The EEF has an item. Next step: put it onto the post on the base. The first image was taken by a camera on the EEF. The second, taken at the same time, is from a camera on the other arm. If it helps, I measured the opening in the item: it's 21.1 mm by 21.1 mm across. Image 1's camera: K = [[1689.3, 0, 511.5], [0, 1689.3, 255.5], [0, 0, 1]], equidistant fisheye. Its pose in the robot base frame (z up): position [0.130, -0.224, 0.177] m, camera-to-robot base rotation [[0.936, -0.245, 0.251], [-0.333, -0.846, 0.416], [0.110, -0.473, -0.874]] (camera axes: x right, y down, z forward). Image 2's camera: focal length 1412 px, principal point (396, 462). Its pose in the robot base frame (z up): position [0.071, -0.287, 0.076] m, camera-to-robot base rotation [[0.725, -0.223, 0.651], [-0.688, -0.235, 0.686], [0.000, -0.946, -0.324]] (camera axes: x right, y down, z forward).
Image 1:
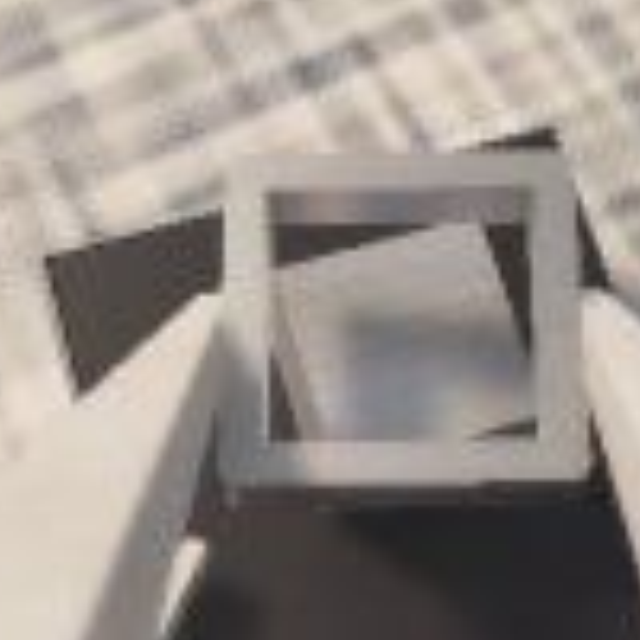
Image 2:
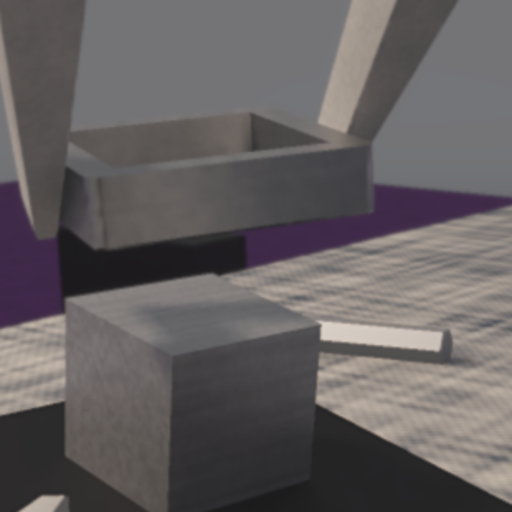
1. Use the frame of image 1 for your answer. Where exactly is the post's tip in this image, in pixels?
(409, 341)
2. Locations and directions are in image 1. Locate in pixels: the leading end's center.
(402, 342)
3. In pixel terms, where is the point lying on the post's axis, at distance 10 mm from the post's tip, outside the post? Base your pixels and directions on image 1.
(421, 304)
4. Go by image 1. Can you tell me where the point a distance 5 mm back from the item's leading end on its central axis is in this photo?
(401, 317)
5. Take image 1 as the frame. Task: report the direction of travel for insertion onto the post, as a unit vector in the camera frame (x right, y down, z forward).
[-0.16, 0.35, 0.92]
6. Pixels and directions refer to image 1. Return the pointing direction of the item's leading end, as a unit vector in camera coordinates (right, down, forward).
[-0.05, 0.43, 0.90]
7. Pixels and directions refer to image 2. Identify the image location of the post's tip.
(193, 311)
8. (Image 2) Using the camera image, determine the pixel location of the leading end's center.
(193, 203)
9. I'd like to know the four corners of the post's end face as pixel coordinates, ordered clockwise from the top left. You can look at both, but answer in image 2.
(65, 298), (212, 273), (321, 324), (172, 355)
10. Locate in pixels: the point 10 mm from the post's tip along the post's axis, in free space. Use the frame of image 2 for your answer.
(197, 219)
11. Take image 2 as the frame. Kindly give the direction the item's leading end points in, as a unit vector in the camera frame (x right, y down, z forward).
[0.03, 0.92, 0.39]
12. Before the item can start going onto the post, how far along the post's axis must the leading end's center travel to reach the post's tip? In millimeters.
12.9 mm
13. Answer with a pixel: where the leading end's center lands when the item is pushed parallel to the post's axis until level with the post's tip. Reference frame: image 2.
(189, 325)
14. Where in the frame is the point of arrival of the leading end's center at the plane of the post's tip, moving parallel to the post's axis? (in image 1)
(388, 387)
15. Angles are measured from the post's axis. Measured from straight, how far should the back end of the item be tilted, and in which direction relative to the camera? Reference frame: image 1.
3°, toward the camera
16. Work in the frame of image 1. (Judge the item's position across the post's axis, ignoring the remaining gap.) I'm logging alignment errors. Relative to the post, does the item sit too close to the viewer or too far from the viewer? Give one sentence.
It sits too close to the viewer.
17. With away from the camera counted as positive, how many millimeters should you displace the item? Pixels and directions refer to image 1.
4.6 mm
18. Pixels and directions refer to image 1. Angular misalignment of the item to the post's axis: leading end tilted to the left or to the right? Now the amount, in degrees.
right, 7 degrees
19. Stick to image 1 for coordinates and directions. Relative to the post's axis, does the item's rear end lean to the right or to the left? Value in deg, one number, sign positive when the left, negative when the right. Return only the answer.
7
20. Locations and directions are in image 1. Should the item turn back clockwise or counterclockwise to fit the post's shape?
counterclockwise
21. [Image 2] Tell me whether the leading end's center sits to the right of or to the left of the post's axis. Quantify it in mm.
left, 0.4 mm
